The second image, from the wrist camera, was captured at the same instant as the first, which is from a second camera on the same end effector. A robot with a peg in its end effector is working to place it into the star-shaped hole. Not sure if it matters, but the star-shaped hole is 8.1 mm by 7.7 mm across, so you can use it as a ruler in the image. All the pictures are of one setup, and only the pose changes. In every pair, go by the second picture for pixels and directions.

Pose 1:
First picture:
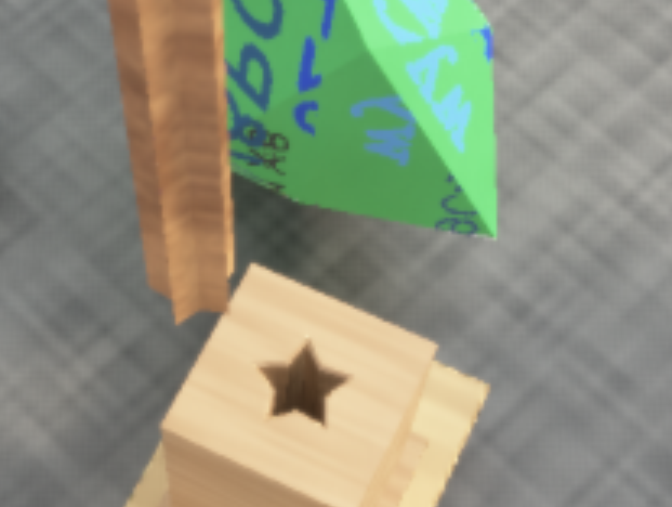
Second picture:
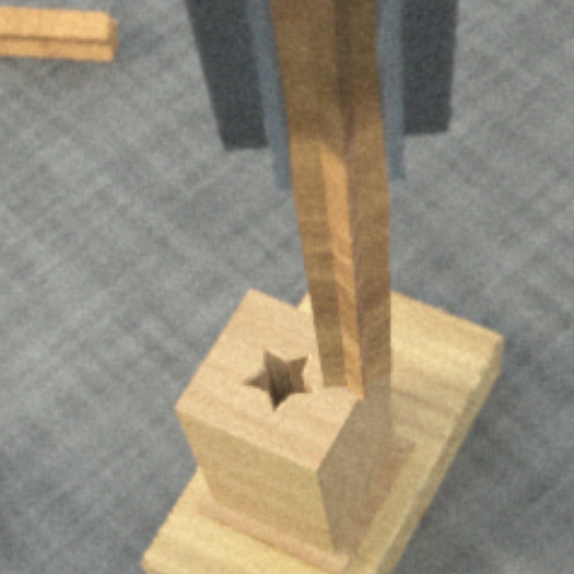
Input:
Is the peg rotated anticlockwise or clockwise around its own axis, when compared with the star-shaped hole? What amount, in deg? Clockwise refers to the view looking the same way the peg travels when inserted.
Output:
Anticlockwise, 22 degrees
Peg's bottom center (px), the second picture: [355, 371]
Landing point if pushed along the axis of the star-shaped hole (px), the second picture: [360, 412]

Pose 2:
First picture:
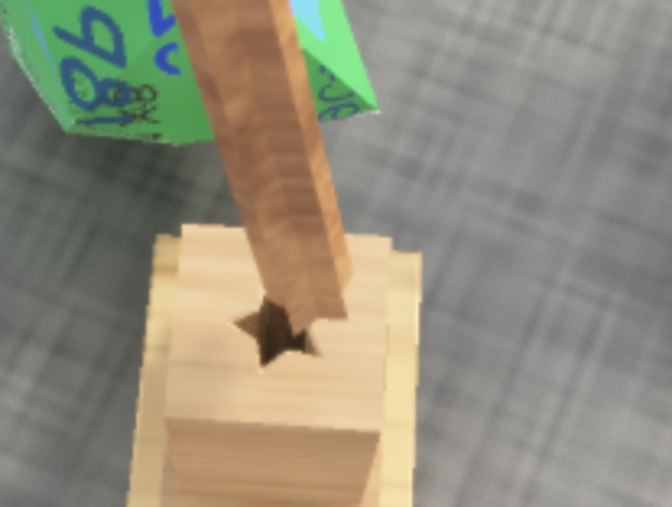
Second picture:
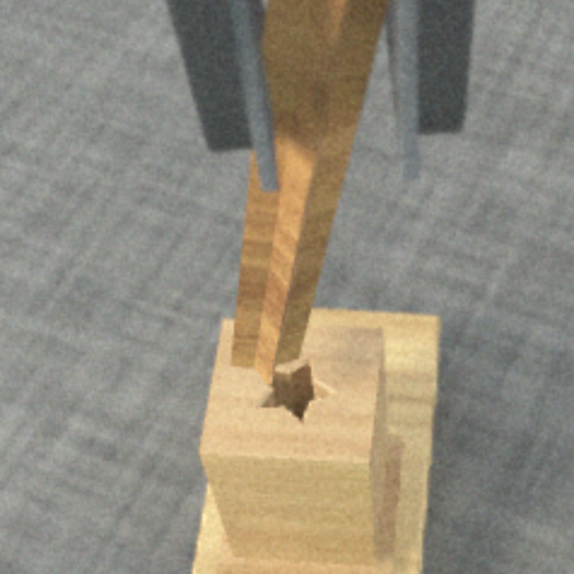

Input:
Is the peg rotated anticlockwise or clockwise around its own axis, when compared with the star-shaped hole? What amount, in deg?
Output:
Clockwise, 1 degree
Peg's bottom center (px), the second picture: [262, 352]
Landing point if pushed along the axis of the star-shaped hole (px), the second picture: [269, 386]

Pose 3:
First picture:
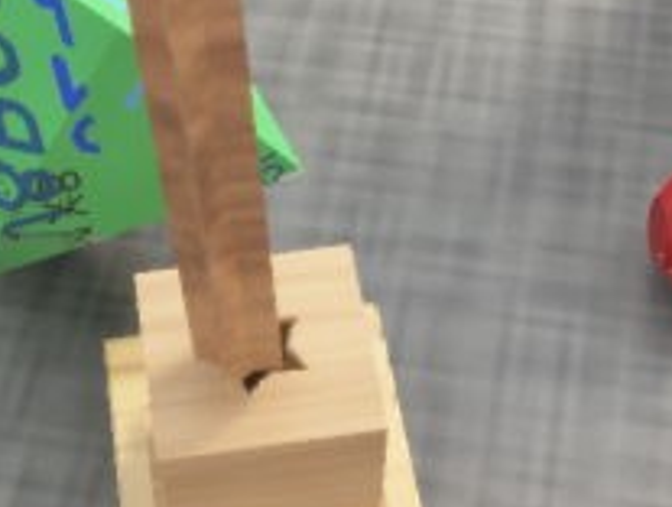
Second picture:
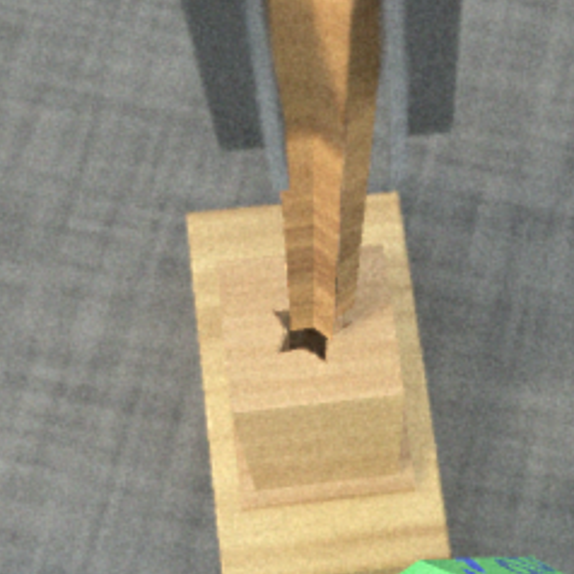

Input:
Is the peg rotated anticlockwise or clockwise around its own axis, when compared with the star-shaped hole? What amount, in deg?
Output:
Clockwise, 2 degrees
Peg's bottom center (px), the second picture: [318, 309]
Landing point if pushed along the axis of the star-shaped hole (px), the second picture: [319, 315]

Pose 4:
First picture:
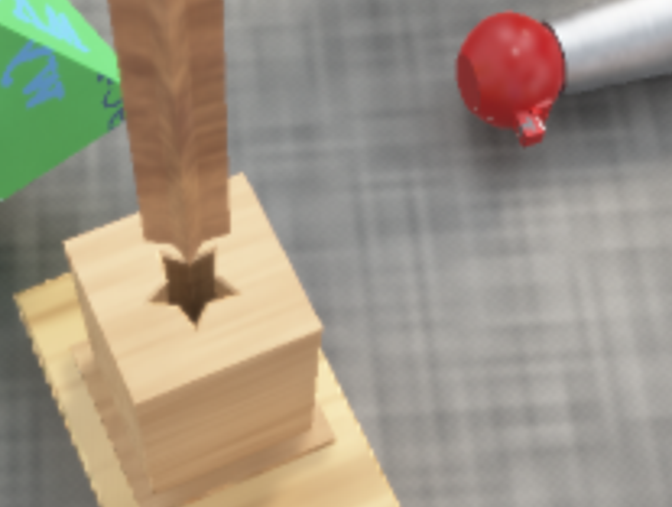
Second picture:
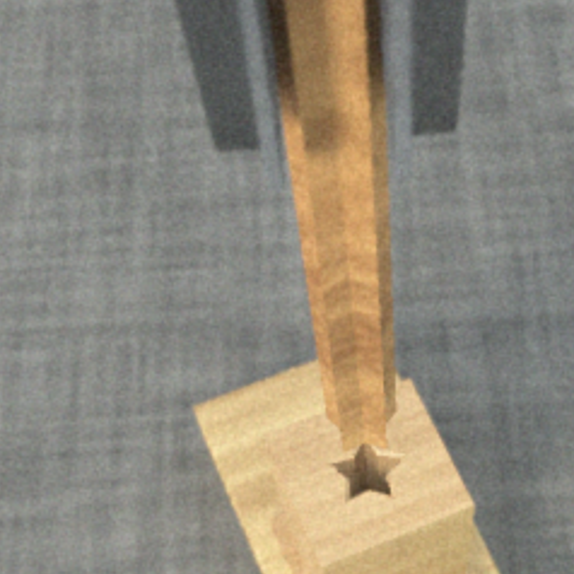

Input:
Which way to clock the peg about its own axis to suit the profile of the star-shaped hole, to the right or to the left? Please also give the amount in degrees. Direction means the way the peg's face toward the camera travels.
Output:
0 degrees
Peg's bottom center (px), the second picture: [362, 426]
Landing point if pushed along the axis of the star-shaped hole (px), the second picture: [366, 471]
